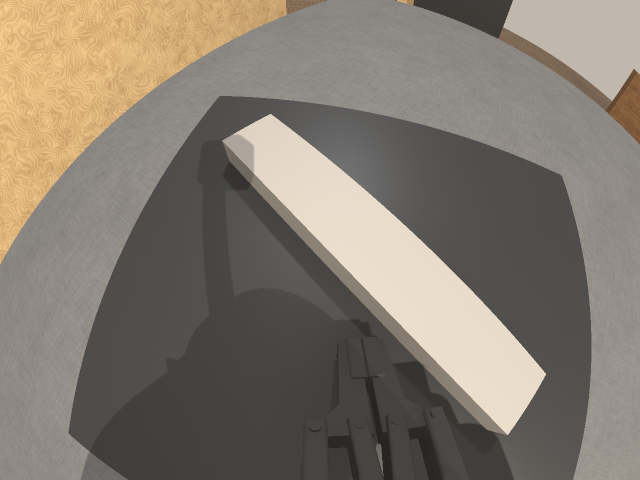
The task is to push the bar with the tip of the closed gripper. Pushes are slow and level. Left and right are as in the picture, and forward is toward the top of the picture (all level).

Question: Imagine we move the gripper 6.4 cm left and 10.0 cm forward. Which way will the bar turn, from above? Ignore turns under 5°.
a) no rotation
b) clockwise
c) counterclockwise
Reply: a

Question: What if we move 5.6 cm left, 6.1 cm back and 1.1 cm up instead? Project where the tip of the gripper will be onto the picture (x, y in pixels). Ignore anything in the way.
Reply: [234, 472]

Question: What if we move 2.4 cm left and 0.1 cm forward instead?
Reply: [309, 345]
